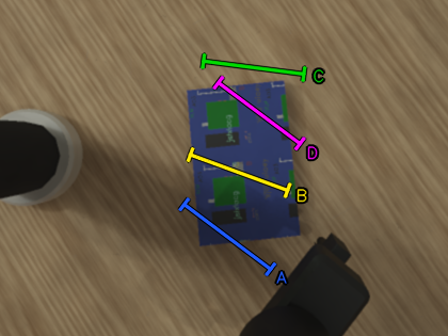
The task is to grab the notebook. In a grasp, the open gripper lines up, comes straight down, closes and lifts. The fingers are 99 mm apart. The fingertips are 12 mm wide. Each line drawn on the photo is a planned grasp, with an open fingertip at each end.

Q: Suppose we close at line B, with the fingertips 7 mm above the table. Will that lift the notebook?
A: No.
